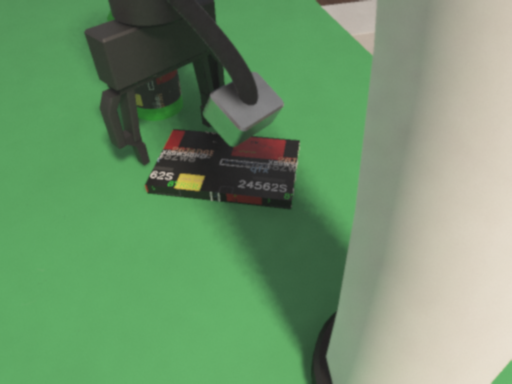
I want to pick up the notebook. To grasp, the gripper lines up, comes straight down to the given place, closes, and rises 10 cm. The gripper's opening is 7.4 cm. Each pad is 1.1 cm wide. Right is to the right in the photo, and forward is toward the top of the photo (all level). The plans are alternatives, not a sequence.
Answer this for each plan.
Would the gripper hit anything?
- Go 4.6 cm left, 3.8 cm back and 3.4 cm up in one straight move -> No.
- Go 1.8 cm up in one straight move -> No.
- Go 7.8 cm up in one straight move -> No.
